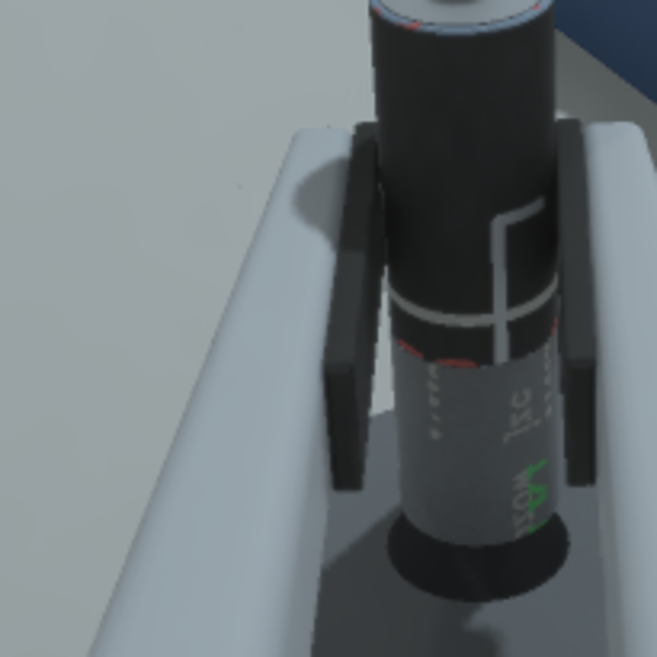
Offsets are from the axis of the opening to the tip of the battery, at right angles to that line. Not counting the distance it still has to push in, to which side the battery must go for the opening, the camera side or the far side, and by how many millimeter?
To the camera side, 3.6 mm.
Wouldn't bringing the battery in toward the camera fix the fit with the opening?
Yes
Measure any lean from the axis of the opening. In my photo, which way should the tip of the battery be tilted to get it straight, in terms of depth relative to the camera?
Toward the camera
